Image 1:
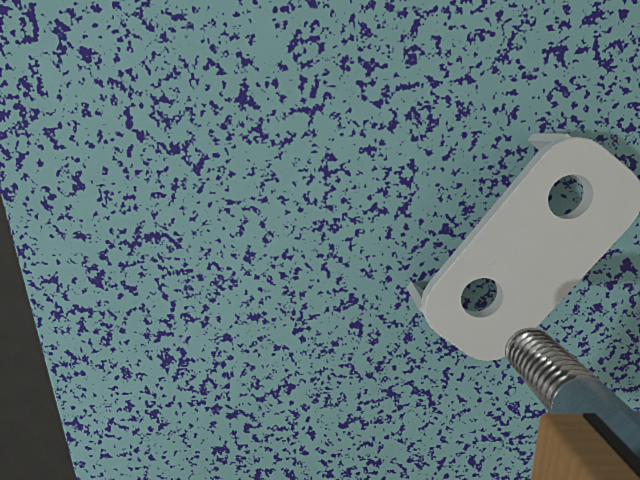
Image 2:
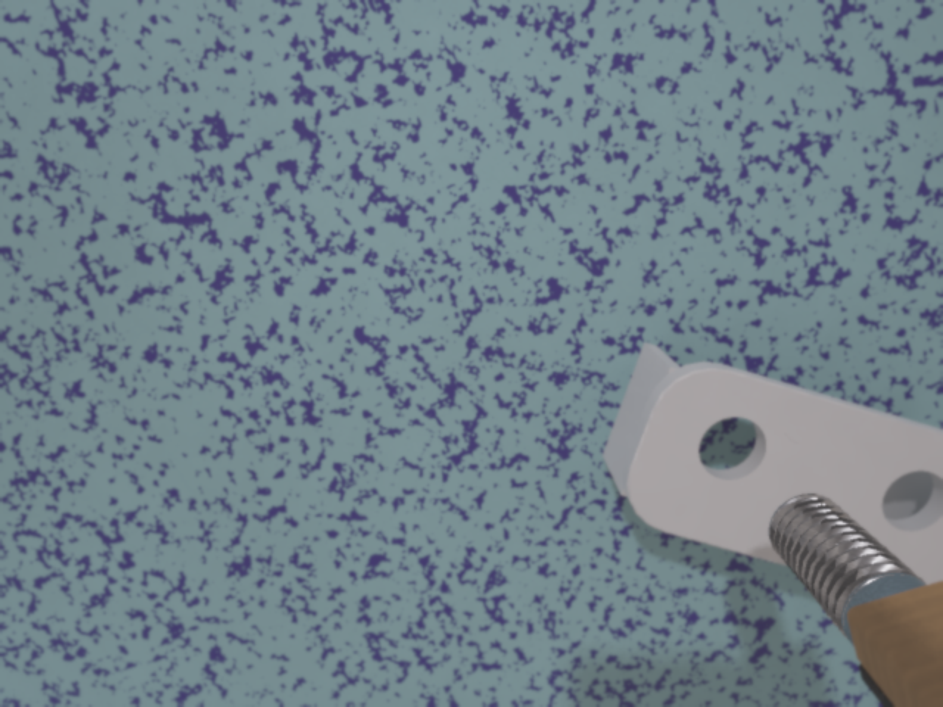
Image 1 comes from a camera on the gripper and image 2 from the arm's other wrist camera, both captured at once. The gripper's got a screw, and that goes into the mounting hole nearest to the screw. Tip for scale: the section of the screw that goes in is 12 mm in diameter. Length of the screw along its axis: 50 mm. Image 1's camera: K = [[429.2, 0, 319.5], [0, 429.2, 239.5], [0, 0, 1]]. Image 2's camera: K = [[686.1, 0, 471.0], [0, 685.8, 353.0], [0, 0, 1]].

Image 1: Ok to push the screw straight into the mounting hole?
Yes. It's lined up and straight, so push it straight in.
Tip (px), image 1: (528, 348)
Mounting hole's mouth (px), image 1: (482, 298)
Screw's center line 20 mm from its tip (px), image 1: (574, 396)
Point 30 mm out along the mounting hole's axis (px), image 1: (525, 343)
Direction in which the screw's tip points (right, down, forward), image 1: [0.00, -0.25, 0.97]
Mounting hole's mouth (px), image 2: (732, 448)
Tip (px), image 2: (804, 526)
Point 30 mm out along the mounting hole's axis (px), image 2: (802, 521)
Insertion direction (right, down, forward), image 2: [0.00, -0.25, 0.97]
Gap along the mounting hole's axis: 31.7 mm
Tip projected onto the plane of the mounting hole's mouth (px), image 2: (730, 448)
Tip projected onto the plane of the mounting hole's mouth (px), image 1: (481, 299)
